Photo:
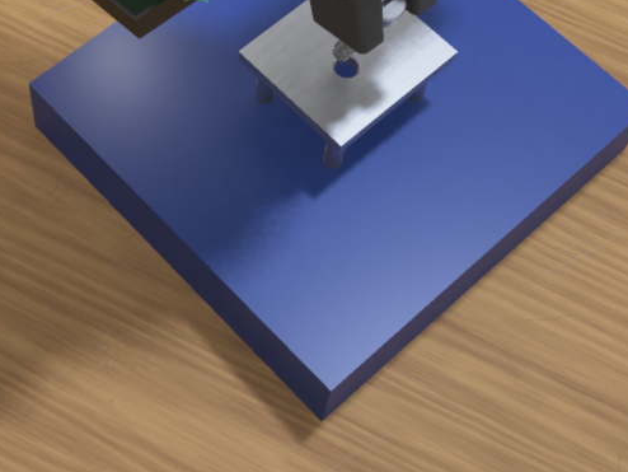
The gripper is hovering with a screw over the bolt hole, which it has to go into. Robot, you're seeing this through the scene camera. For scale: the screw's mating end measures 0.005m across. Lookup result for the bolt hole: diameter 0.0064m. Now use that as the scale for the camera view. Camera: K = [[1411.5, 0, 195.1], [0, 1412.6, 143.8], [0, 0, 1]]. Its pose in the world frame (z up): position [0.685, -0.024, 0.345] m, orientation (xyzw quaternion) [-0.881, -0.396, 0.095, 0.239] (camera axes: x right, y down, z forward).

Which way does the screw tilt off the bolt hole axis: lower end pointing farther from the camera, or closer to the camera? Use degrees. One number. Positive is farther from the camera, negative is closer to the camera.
11
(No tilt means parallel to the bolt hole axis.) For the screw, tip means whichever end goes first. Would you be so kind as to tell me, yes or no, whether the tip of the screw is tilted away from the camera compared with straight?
Yes
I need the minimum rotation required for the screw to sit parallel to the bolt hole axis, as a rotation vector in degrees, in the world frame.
[-1, -17, 0]
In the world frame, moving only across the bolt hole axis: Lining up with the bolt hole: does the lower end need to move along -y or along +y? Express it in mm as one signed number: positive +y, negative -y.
0.8
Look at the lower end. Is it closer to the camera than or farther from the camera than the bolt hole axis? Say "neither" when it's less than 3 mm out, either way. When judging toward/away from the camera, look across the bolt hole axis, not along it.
neither
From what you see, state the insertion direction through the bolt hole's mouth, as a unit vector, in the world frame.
[0.00, 0.00, -1.00]
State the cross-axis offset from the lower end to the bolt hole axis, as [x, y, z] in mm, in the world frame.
[2.0, 0.8, 0.0]
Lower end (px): (340, 52)
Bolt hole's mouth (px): (346, 66)
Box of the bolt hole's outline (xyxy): [334, 55, 359, 76]
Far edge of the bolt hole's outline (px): (348, 55)
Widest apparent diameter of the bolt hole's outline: 25 px
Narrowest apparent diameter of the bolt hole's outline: 21 px
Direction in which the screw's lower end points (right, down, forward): [-0.21, 0.28, 0.94]
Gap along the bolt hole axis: 4.7 mm
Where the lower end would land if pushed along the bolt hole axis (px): (338, 62)
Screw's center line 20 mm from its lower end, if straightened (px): (350, 6)
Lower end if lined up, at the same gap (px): (348, 55)
